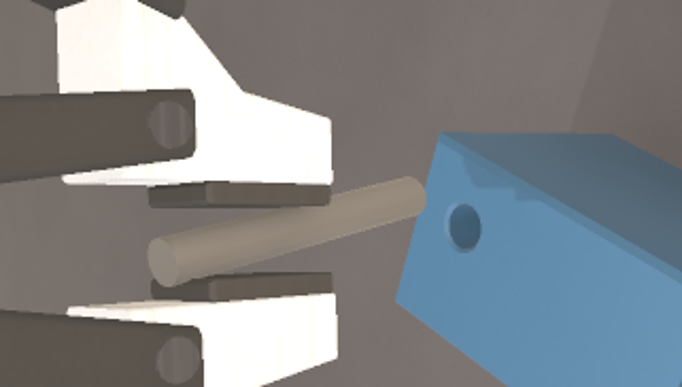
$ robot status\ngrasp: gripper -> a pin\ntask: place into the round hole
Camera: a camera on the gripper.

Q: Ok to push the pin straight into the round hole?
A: No. Swing the pin's rear end 8° up in the image and 3° away from the camera, pivoting on its tip. Shift the pin 5 mm down in the image and 4 mm away from the camera. Then push it straight in.
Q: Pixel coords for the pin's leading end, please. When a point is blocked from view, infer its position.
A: (411, 196)
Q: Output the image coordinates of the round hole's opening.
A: (462, 227)
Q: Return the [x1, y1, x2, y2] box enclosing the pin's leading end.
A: [397, 176, 426, 215]
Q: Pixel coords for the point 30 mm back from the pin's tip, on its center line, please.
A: (226, 245)
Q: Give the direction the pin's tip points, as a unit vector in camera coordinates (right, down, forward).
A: [0.58, -0.23, 0.78]
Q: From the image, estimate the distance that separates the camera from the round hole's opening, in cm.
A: 14.6 cm
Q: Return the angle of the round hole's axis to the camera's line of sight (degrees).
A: 45°
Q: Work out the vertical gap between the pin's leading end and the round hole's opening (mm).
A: 13 mm
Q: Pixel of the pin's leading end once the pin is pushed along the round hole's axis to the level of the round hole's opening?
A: (478, 192)
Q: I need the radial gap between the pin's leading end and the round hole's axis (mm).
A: 6 mm
